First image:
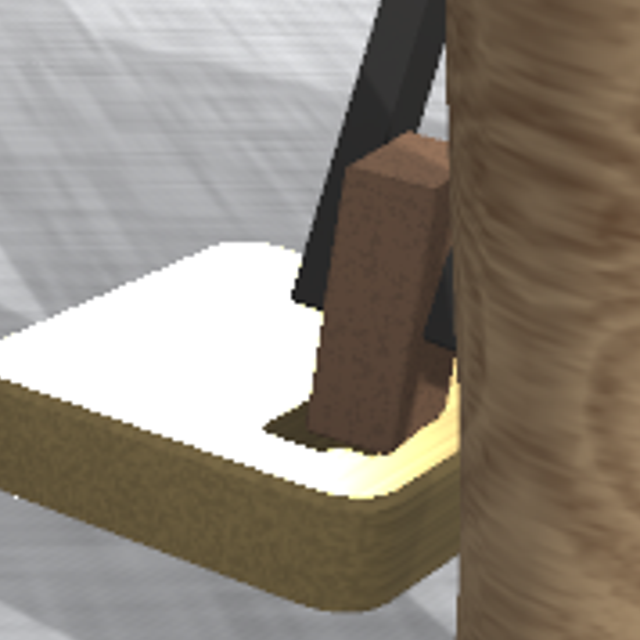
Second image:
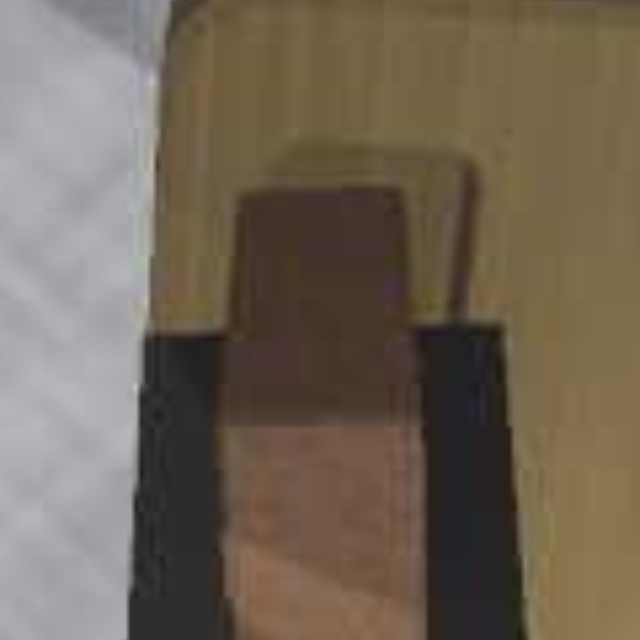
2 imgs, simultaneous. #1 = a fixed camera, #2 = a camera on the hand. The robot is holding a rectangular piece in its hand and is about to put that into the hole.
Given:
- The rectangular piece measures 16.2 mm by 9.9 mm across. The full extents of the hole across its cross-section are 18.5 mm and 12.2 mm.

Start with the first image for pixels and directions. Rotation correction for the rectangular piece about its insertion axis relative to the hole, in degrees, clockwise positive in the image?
+7

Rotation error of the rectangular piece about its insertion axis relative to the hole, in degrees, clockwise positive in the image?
-7

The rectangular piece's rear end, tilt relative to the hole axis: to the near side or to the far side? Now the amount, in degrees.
0°

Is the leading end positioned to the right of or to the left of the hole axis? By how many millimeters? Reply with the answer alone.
Right, 2 mm

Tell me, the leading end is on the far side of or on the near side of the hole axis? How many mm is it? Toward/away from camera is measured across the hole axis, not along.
0 mm

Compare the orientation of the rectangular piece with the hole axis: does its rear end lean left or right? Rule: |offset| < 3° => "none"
none

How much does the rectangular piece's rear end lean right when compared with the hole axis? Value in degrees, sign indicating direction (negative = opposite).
2
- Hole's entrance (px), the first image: (352, 420)
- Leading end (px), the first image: (375, 421)
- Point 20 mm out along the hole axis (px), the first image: (377, 239)
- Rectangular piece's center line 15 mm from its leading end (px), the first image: (399, 286)
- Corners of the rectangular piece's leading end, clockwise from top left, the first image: (307, 431), (365, 387), (442, 410), (387, 456)
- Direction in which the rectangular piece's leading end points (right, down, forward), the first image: [-0.10, 0.88, 0.46]
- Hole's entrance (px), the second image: (363, 294)
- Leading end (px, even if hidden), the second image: (325, 310)
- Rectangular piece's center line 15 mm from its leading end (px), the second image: (324, 429)
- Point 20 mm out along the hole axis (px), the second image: (377, 453)
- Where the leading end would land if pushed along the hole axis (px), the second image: (325, 308)
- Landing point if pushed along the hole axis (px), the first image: (375, 424)
